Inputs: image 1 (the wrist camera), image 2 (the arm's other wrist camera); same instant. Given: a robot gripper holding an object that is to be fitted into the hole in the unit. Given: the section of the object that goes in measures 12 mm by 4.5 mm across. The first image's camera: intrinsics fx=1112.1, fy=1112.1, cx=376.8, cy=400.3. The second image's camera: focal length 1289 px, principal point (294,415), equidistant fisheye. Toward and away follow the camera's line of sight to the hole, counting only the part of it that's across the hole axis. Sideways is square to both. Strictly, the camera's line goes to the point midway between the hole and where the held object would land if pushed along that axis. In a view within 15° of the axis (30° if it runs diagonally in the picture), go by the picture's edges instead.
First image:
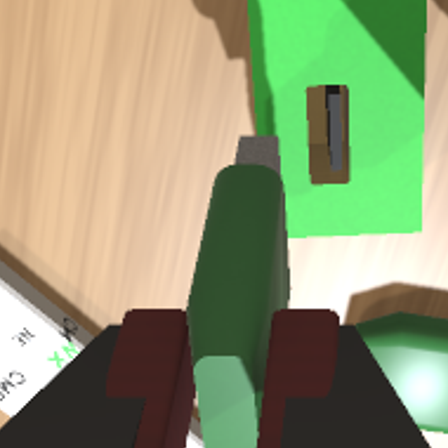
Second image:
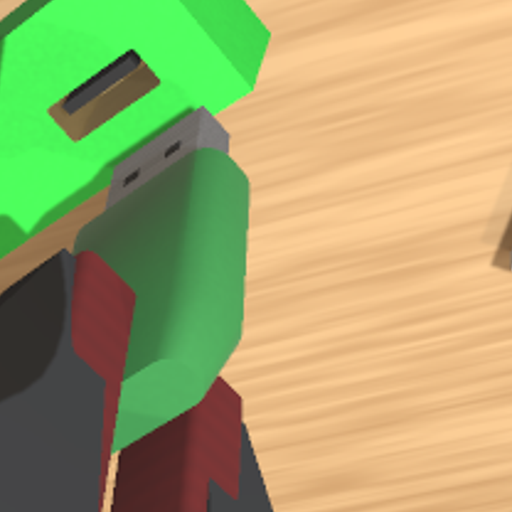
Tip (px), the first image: (262,181)
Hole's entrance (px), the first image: (328,136)
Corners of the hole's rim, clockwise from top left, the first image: (305,85), (348,84), (350,183), (309,185)
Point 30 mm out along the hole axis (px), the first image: (344,263)
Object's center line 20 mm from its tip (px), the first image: (247,279)
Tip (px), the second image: (171,151)
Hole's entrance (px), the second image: (102,96)
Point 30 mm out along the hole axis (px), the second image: (21,248)
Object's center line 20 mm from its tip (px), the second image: (153,260)
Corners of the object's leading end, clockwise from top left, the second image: (113,167), (203,103), (231,135), (141,196)
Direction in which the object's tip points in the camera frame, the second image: [0.00, -0.66, 0.76]
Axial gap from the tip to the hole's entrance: 4 mm
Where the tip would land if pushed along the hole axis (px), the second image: (177,135)
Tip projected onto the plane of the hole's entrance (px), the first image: (262,167)

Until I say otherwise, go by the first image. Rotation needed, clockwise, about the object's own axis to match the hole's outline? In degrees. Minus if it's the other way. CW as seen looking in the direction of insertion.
0

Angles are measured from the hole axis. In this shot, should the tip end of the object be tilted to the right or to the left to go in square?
It should be tilted to the left.

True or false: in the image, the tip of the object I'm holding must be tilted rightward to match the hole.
False

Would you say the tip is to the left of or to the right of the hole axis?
Left

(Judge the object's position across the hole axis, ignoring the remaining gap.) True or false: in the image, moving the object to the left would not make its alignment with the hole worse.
False

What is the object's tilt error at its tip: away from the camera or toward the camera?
The tip is off by 4° toward the camera.

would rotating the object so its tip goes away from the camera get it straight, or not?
yes

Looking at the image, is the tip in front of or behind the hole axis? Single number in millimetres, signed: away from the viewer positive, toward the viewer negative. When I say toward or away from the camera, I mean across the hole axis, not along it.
4

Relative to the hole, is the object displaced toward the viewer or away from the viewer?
Away from the viewer

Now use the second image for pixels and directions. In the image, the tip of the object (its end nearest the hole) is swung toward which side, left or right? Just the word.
left
